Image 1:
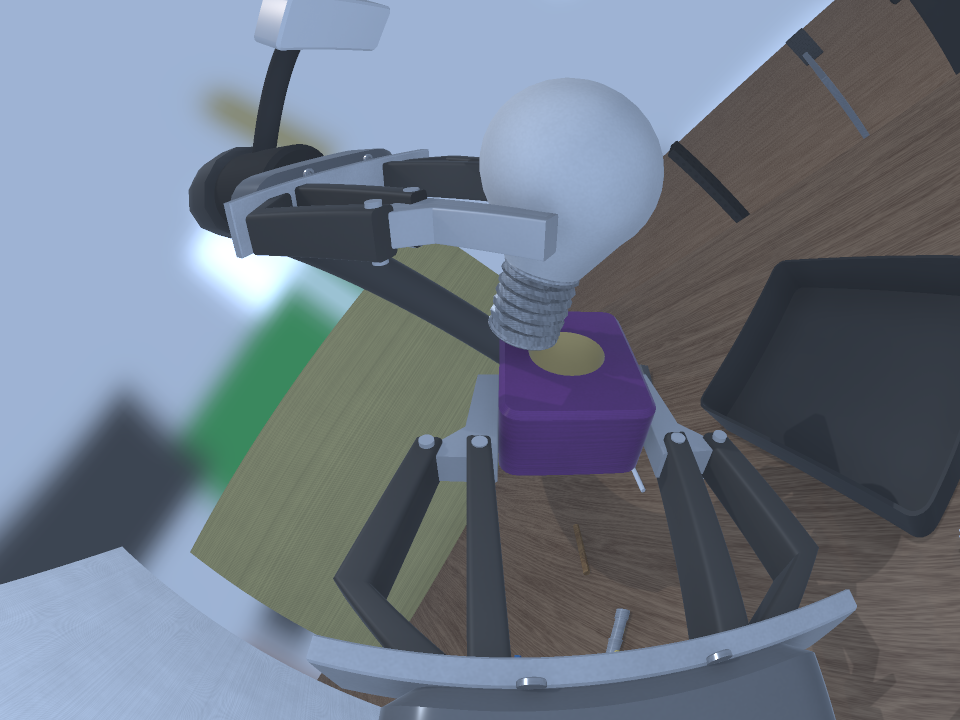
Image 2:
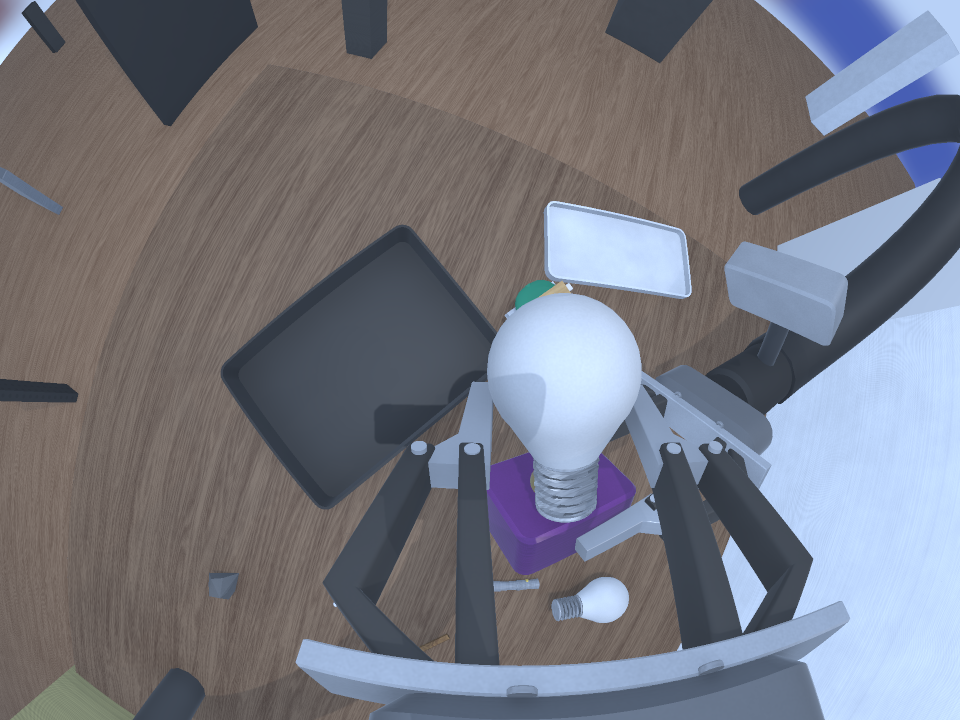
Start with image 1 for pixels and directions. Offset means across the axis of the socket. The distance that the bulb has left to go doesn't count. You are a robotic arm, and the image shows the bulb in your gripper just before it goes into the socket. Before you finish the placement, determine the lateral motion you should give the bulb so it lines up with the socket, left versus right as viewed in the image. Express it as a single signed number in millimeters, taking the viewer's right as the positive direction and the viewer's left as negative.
+15.8 mm
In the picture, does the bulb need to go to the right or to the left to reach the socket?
It needs to go to the right.
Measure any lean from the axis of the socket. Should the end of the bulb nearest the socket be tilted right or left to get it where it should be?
right
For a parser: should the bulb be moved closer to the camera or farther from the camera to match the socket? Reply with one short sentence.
It should be moved closer to the camera.
